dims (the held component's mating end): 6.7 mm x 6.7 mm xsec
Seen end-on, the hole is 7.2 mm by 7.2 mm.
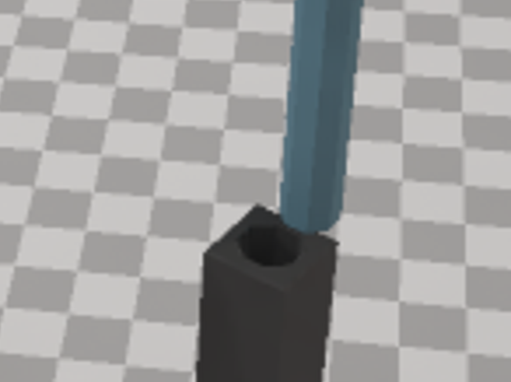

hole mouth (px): (271, 244)

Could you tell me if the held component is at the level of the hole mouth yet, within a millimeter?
yes
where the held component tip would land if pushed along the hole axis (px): (309, 214)
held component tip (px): (309, 213)
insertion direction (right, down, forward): [0.05, 0.77, 0.64]

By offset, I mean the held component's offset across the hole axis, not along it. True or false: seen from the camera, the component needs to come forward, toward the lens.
True

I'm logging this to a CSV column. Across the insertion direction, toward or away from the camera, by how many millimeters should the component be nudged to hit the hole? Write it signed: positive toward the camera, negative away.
6.0
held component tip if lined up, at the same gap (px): (271, 243)
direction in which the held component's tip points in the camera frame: [0.06, 0.76, 0.64]
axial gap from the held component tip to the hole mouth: 0.2 mm
